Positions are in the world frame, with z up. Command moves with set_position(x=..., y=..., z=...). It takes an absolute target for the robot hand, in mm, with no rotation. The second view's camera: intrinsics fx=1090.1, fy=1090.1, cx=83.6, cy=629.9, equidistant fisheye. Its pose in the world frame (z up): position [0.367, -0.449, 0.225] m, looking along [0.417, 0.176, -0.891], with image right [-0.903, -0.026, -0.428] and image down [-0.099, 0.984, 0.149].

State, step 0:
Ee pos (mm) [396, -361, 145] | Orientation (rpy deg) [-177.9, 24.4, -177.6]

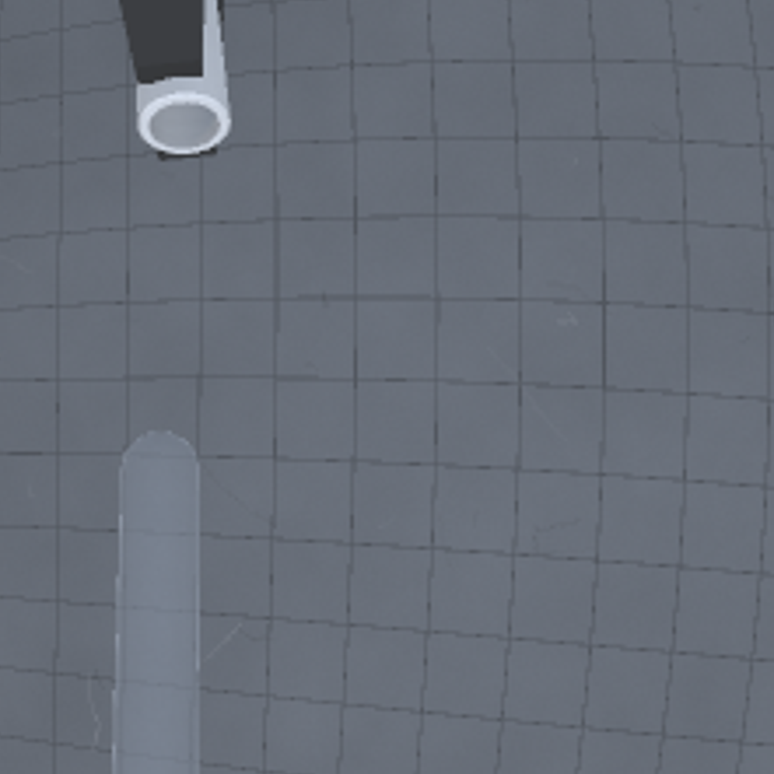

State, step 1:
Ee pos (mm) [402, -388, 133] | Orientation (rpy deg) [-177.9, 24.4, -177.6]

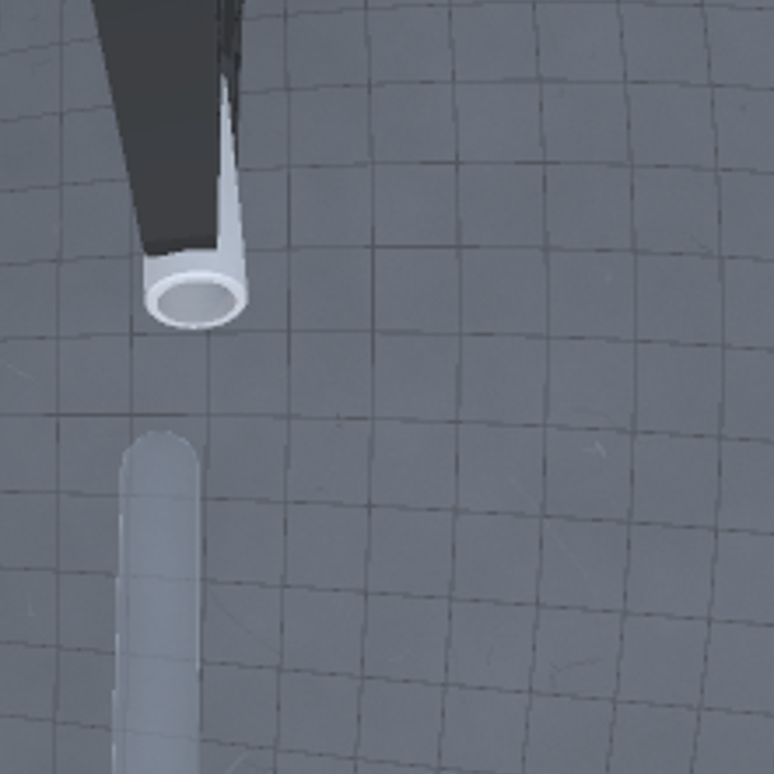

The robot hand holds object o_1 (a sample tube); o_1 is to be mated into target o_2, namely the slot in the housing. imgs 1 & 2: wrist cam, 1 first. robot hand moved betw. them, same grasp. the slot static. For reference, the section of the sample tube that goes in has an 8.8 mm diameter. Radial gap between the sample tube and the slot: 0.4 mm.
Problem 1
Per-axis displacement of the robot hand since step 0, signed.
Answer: [6, -27, -12]

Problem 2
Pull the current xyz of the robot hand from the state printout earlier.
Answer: [402, -388, 133]

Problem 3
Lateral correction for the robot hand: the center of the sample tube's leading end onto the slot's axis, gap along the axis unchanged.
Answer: set_position(x=398, y=-388, z=130)

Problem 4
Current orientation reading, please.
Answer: [-177.9, 24.4, -177.6]

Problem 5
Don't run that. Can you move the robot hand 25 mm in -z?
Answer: set_position(x=402, y=-388, z=108)
